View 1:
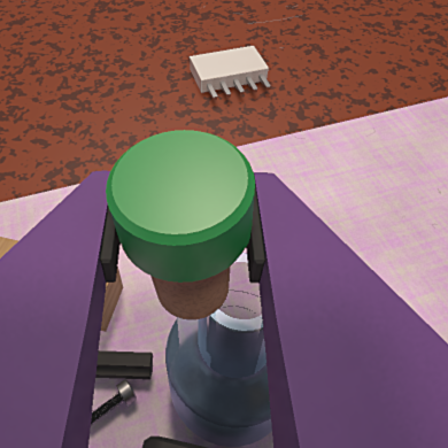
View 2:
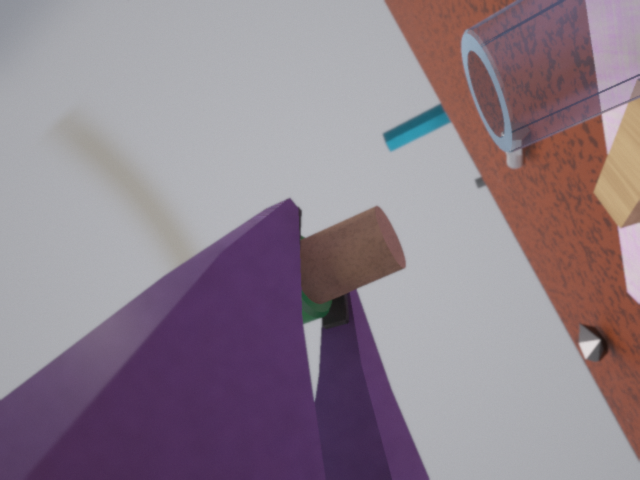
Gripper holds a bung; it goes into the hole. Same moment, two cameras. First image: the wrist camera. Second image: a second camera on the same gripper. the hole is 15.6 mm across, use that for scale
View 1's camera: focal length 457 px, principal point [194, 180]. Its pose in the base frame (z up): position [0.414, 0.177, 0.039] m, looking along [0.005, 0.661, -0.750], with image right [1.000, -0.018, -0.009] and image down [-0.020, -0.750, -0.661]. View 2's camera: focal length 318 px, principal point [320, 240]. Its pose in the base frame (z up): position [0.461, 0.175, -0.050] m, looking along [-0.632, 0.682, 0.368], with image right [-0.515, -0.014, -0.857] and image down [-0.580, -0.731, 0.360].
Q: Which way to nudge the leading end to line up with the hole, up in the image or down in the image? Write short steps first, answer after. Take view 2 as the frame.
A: Leading end at [391, 236], hole at [485, 95]
Gap along the axis ≈ 24.2 mm
Pushed straight in, it lands at [523, 185]
Its miss has a component of 97.4 px down in the image
Scale that way ≈ 5.81 px/mm
Offset = 97.4 / 5.81 = 16.8 mm
Answer: up

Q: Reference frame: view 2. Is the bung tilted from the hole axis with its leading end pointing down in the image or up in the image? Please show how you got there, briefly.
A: Leading end at [391, 236]
20 mm back along its center line: [309, 272]
If it were straight, that would be at [306, 269]
The difference has a component of 4.2 px down in the image
At about 4.45 px/mm, that's 4.2 / 4.45 = 0.9 mm
Its back end leans asin(0.9 / 20) = 3° that way, so its leading end points up in the image
Answer: up

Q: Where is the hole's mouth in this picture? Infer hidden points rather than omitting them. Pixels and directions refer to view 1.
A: [242, 289]

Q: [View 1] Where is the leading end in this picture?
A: [192, 284]

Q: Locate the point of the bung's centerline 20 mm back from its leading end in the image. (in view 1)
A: [185, 223]

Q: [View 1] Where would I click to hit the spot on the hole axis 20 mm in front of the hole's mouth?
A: [248, 243]

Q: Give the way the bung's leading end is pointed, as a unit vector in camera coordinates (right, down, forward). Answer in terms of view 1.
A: [0.05, 0.65, 0.76]

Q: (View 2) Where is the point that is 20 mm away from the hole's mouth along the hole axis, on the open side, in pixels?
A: [378, 149]

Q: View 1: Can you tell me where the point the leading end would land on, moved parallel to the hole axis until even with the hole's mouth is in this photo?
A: [193, 337]

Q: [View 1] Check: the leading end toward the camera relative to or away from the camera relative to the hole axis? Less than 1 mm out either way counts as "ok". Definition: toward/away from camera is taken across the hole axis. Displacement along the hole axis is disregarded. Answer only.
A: toward

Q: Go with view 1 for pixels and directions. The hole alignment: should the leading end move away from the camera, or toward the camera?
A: away
